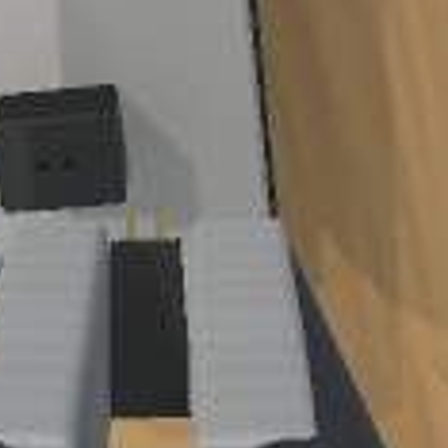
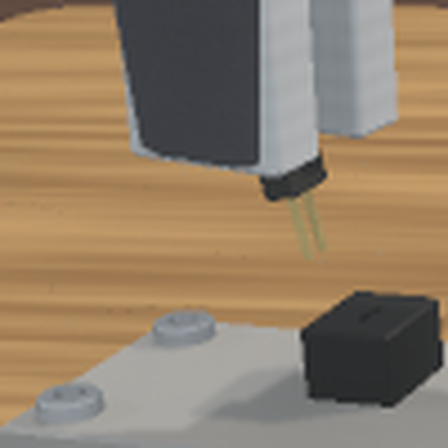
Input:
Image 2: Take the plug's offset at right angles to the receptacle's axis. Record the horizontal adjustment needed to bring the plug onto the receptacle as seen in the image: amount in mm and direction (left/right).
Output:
5 mm right

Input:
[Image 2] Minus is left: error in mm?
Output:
-5 mm

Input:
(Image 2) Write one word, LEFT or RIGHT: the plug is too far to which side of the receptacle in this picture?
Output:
LEFT

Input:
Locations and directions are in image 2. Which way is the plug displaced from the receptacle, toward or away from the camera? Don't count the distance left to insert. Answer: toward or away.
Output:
toward

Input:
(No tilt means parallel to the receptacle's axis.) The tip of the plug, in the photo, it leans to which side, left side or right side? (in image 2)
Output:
right
